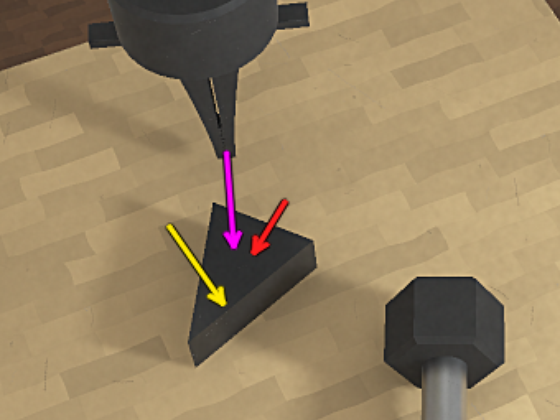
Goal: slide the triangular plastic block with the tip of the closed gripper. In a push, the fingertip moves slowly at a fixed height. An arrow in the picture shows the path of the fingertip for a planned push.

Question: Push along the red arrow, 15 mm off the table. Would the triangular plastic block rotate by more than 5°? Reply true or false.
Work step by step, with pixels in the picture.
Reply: The push goes from [285, 201] to [254, 252].
In the picture, it goes mostly down.
The center of mass is at [241, 273].
The push's line passes through the center of mass.
Pushing down, through the center of mass, slides it with almost no turn.
Answer: false
